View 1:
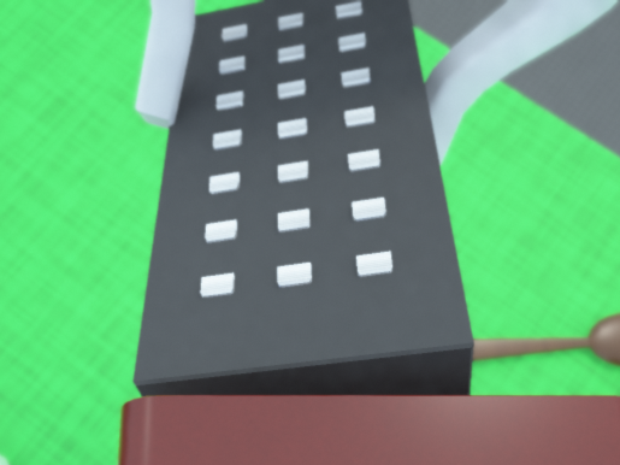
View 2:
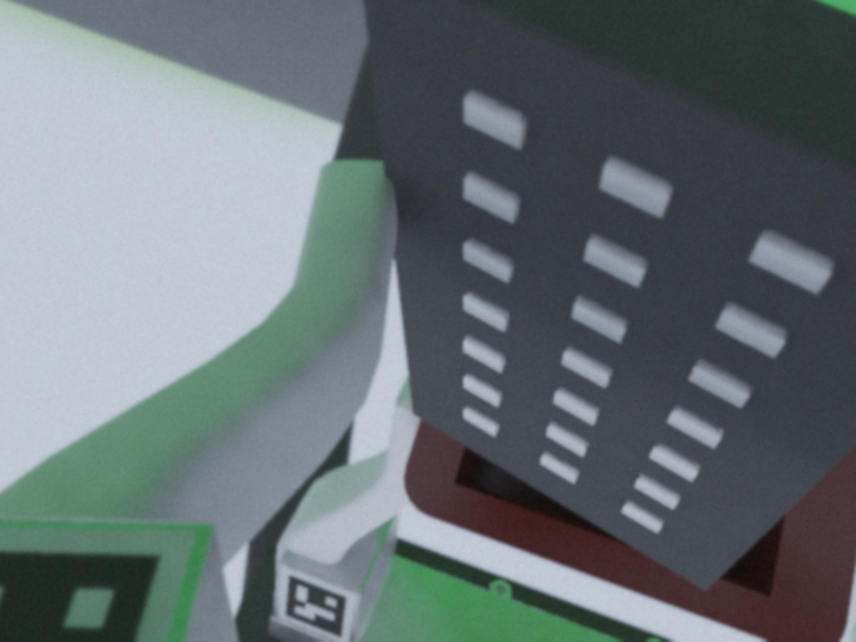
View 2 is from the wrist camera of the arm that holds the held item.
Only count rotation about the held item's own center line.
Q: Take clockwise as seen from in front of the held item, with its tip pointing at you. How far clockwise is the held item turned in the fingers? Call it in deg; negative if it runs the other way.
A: -29
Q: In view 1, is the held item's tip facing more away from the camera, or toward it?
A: Toward
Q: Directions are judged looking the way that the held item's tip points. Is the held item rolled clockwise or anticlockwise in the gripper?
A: Clockwise
